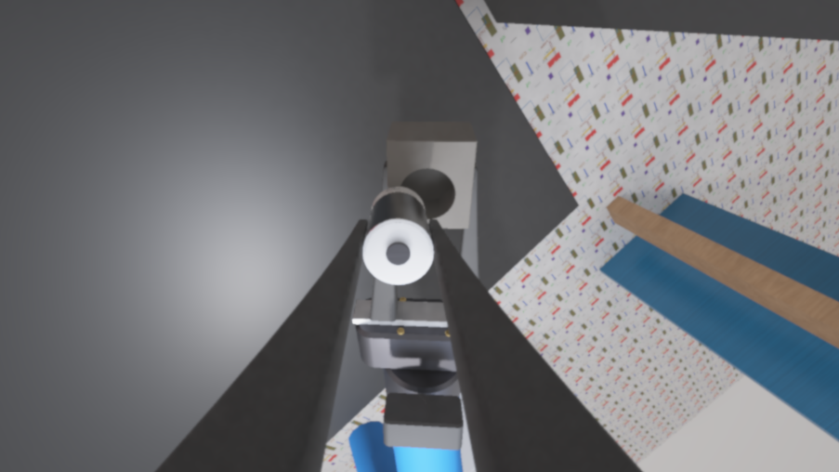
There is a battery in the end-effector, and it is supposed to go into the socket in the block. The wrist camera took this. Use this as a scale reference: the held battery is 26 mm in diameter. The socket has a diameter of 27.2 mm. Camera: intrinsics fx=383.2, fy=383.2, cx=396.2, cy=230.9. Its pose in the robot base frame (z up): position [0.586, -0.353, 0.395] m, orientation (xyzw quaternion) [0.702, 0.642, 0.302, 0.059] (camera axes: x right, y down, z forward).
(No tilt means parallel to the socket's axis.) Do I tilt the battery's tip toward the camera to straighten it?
Yes.
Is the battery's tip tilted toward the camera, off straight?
No.
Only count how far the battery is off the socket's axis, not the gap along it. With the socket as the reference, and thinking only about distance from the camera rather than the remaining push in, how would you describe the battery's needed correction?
Closer to the camera
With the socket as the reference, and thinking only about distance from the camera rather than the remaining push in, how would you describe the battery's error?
Further from the camera than the target
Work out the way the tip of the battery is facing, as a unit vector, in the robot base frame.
[0.17, 0.35, -0.92]
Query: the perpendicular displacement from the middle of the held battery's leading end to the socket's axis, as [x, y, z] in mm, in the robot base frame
[-8.2, 12.4, 5.8]
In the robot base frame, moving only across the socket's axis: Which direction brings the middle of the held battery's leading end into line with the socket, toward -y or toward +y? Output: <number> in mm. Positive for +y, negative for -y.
12
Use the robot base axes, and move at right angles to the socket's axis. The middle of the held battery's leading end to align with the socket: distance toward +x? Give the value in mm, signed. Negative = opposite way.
-8
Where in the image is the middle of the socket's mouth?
(427, 194)
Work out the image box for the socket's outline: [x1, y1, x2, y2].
[399, 168, 455, 219]
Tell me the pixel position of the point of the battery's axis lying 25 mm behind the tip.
(398, 229)
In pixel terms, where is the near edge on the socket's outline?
(429, 168)
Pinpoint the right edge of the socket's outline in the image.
(455, 196)
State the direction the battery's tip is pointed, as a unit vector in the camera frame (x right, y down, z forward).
[0.00, -0.34, 0.94]
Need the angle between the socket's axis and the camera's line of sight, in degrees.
25
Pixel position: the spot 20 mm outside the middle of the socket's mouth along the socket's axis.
(427, 214)
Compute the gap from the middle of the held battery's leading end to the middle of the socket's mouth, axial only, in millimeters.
4
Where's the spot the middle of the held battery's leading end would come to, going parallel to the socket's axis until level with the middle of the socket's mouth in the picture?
(398, 208)
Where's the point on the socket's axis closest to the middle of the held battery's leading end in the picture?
(427, 198)
